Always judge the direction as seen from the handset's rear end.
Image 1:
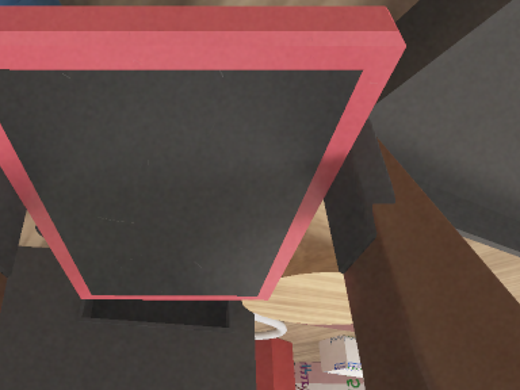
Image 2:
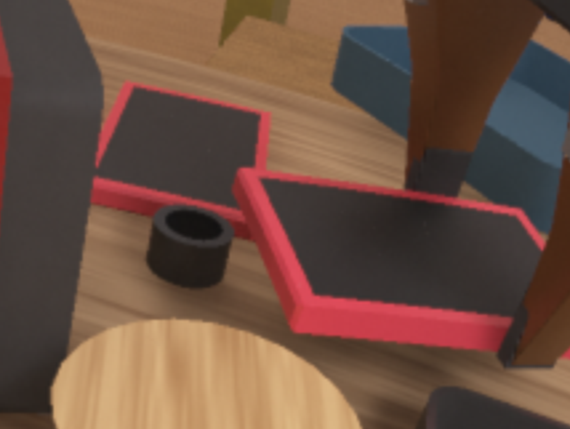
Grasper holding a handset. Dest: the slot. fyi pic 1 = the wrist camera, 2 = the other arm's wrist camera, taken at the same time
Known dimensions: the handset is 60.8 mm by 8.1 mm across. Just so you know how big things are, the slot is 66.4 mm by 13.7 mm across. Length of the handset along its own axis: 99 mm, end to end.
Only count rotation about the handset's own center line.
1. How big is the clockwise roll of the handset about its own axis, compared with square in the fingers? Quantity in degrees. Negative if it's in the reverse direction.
0
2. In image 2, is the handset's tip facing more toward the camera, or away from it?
toward
